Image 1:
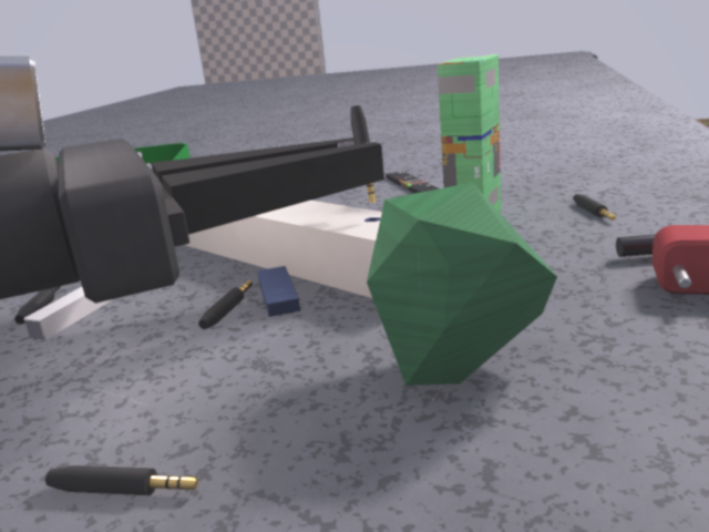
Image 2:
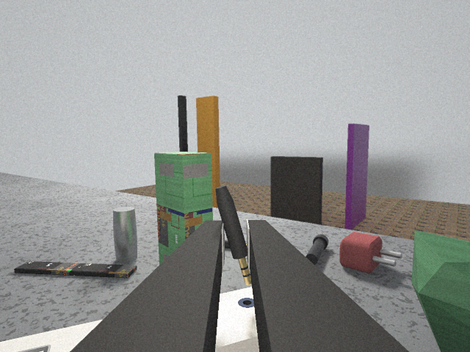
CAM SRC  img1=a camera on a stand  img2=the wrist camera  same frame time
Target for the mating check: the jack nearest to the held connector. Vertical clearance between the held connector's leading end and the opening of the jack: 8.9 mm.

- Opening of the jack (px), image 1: (372, 219)
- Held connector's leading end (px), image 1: (373, 202)
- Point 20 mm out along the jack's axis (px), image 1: (369, 180)
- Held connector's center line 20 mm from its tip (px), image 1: (365, 161)
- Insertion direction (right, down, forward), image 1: [0.10, 0.93, 0.35]
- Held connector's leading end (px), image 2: (249, 283)
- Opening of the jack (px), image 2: (247, 302)
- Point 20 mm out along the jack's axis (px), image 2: (246, 261)
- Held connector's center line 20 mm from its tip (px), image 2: (237, 243)
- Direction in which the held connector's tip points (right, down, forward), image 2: [0.28, 0.96, 0.09]
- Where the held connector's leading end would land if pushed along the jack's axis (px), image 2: (249, 301)
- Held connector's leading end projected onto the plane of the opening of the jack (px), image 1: (374, 219)

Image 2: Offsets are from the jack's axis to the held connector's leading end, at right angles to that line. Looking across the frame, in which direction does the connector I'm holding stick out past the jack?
To the right.

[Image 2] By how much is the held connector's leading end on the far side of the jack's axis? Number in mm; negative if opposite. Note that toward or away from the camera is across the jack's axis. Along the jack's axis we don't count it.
+1

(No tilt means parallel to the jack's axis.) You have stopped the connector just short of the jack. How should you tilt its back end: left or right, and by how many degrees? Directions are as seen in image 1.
Right, 5°

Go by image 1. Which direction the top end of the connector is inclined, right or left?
It is inclined to the left.

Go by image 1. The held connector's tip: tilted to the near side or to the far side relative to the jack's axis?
Near side
